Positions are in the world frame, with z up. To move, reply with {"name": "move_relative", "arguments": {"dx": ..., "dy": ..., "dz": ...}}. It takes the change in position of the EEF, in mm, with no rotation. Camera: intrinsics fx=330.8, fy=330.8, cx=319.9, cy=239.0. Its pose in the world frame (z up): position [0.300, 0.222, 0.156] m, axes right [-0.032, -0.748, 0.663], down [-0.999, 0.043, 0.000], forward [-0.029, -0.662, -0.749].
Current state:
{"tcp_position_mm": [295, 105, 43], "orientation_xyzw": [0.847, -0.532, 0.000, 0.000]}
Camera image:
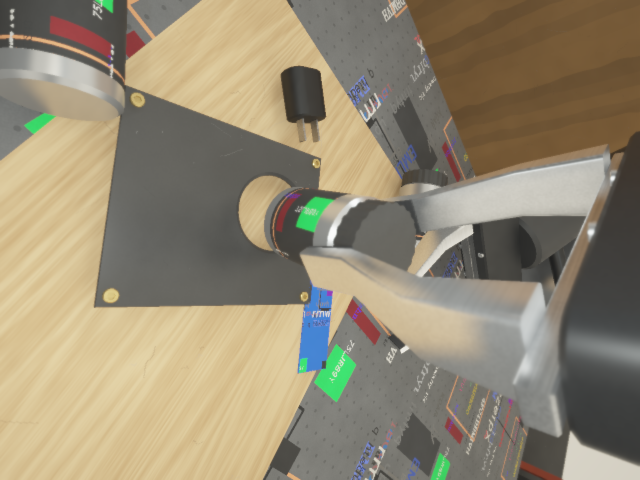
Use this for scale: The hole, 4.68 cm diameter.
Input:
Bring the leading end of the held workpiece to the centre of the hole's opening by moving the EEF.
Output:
{"name": "move_relative", "arguments": {"dx": 7, "dy": 6, "dz": -13}}
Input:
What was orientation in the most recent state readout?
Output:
[0.847, -0.532, 0.000, 0.000]
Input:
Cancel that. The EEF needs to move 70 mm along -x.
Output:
{"name": "move_relative", "arguments": {"dx": -70, "dy": 0, "dz": 0}}
